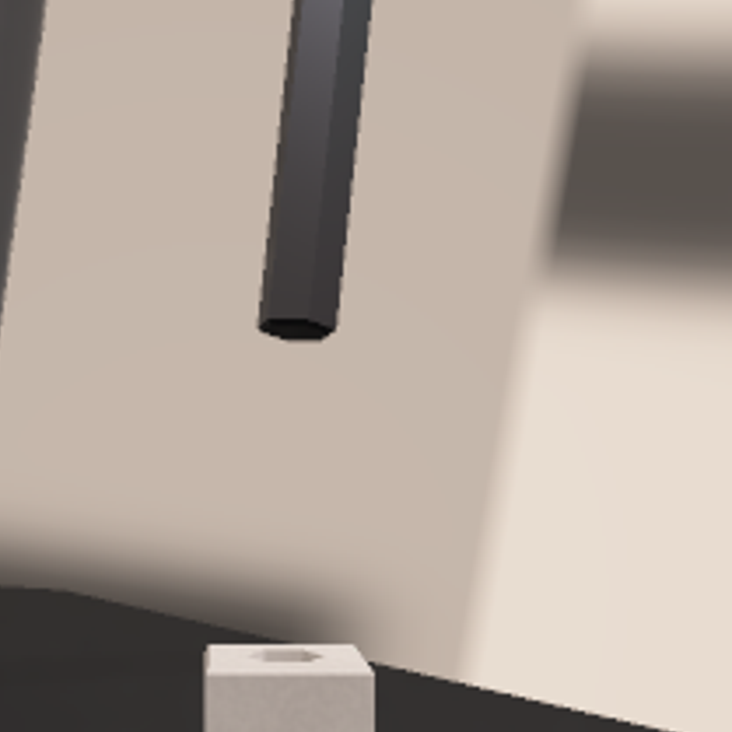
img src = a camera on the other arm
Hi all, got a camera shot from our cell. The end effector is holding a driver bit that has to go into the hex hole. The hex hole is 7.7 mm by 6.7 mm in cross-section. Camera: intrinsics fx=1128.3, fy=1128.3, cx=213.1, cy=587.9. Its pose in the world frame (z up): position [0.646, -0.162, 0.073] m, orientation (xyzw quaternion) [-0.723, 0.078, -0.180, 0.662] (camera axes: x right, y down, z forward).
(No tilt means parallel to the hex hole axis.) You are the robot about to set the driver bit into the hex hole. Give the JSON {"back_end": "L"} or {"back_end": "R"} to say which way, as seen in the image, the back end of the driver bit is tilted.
{"back_end": "R"}

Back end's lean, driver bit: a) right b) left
a

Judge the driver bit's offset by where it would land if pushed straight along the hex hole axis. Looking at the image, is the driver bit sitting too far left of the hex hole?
No

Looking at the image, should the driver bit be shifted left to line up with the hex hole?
Yes
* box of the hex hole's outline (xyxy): [248, 650, 322, 662]
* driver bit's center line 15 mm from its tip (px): (314, 168)

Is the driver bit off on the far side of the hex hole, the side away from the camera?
No

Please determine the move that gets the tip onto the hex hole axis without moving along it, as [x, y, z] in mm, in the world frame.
[1.9, 6.0, 0.3]
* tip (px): (295, 333)

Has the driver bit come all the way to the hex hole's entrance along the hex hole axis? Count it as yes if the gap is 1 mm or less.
no

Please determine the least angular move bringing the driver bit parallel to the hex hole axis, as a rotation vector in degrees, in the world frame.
[5, -9, 1]

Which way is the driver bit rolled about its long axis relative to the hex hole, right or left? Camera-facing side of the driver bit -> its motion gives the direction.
left
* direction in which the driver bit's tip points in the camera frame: [-0.11, 0.99, -0.02]
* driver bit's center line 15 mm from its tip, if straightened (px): (297, 159)

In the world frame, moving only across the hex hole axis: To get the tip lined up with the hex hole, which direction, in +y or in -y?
+y
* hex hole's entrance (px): (285, 656)
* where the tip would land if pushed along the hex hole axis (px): (293, 668)

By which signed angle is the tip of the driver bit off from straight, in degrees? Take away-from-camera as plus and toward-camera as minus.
-8°

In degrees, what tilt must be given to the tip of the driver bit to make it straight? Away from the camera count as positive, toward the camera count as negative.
+8°

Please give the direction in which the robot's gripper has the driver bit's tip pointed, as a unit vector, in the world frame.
[0.02, -0.09, -1.00]
